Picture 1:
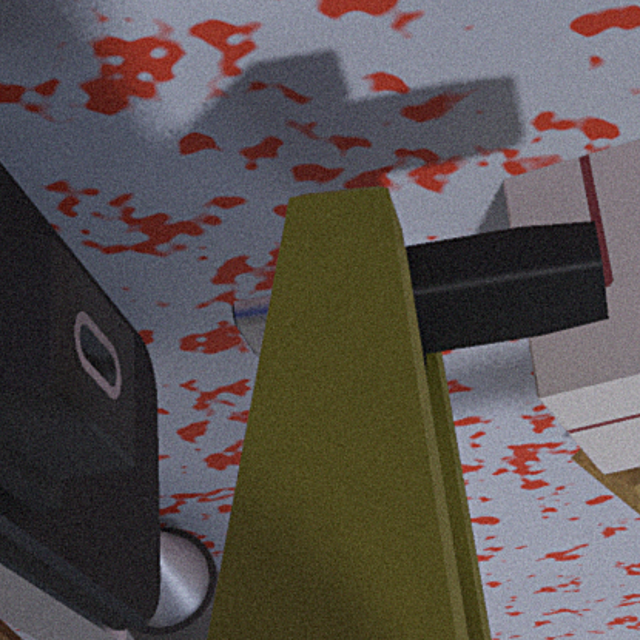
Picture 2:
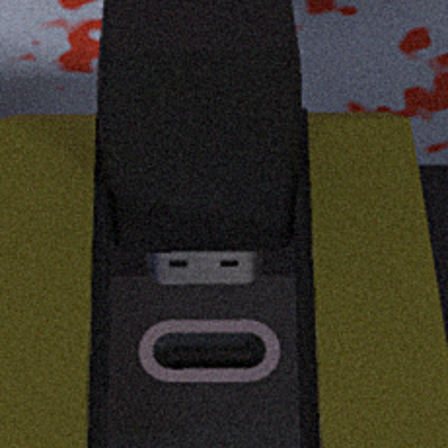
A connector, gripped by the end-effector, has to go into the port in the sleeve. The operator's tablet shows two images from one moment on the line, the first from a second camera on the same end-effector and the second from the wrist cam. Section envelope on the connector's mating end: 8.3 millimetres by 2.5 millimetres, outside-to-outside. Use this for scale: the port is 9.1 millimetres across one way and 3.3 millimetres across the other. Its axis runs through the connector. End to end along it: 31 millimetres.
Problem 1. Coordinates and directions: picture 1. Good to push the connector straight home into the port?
Yes. It's lined up and straight, so guide it straight in.
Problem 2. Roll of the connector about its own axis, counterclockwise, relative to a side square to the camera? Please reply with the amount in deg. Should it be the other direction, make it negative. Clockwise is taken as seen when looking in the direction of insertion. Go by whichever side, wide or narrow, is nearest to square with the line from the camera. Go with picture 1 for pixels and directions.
-27
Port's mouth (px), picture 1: [98, 356]
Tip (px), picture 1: [245, 330]
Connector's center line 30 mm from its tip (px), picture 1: [591, 273]
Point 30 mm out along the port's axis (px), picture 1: [433, 299]
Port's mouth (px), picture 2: [209, 350]
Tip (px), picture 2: [204, 270]
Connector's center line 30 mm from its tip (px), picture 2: [197, 28]
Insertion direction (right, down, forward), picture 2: [0.01, 0.54, 0.84]
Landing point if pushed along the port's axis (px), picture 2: [205, 351]
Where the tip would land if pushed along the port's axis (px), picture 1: [96, 355]
